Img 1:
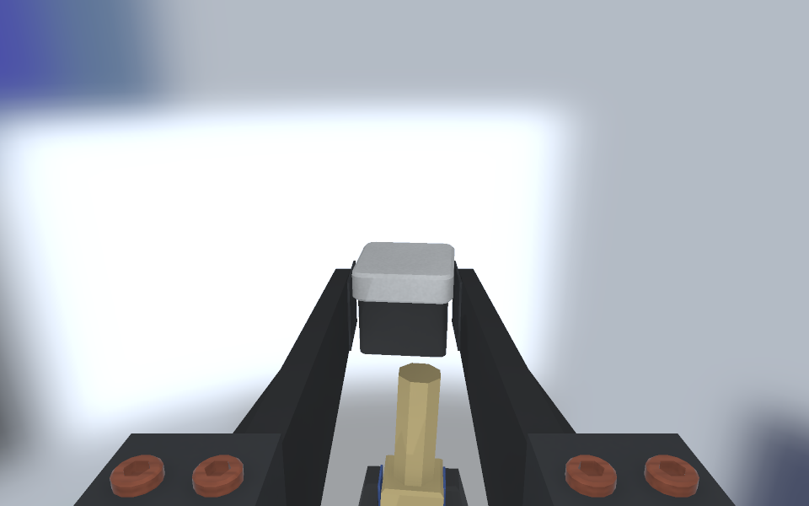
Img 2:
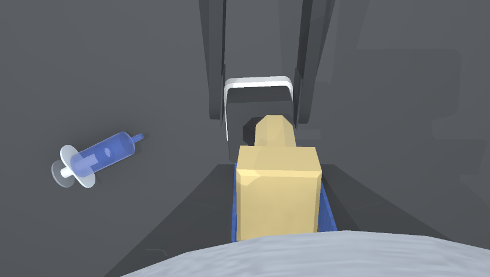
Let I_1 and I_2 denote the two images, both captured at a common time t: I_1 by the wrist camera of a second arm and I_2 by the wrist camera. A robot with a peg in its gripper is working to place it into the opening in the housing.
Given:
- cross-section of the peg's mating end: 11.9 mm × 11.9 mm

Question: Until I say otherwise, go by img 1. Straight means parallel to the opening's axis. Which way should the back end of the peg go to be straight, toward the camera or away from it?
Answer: Away from the camera, by 5°.
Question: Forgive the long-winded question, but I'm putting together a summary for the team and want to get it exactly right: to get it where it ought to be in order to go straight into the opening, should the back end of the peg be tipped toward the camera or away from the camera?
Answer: Away
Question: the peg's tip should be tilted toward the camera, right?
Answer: yes
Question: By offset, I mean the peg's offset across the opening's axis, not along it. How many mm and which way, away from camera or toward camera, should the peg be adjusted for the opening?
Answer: 5.0 mm away from the camera.
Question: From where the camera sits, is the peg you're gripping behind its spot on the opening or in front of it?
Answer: In front
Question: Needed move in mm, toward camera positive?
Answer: -5.0 mm
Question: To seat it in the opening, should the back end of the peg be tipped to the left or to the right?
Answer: right
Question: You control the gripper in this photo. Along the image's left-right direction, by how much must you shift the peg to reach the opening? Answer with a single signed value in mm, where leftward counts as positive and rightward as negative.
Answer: +3.8 mm
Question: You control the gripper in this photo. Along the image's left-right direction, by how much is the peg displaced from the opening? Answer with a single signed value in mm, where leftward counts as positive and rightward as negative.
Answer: -3.8 mm
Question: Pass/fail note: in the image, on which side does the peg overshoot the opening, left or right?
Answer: Right
